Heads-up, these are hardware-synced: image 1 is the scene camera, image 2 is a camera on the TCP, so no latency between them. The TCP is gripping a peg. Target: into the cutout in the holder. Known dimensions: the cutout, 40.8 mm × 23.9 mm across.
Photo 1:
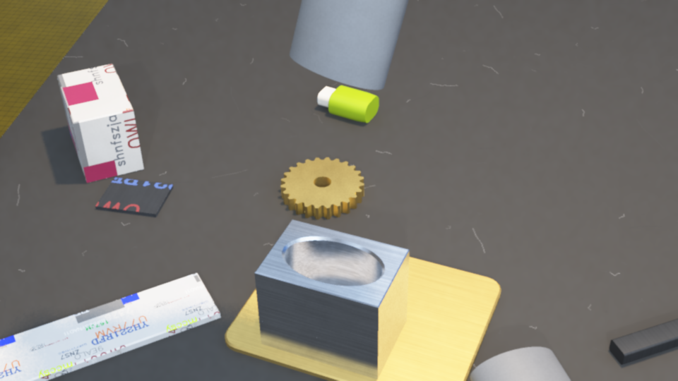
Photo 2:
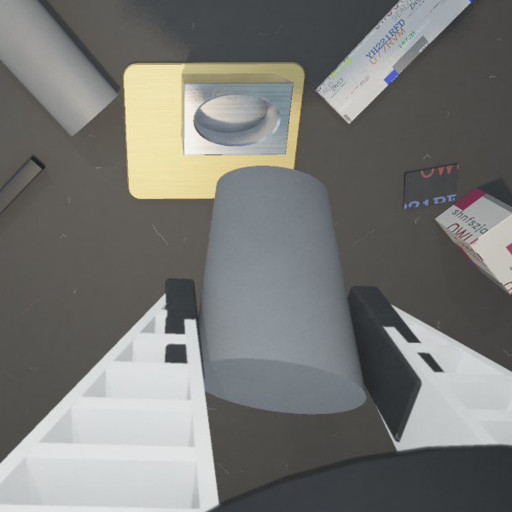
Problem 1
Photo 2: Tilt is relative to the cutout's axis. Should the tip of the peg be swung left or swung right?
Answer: It should be swung left.
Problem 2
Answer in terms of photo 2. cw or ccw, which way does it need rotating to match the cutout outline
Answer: ccw
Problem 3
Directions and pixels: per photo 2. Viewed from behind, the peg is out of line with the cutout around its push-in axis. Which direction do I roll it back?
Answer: Counterclockwise
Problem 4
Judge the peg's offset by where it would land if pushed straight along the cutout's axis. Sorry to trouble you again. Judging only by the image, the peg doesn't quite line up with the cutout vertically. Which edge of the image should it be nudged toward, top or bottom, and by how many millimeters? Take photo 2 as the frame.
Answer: Top, 6.3 mm
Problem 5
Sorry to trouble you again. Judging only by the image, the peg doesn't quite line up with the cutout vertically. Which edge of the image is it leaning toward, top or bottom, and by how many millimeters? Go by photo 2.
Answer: Bottom, 6.3 mm
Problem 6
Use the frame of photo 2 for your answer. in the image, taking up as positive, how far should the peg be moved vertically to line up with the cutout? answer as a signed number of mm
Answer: +6.3 mm
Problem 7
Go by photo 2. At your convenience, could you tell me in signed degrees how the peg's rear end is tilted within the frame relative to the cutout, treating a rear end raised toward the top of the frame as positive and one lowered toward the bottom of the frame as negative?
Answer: -15°
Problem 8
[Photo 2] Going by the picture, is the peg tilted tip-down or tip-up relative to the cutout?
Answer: tip-up
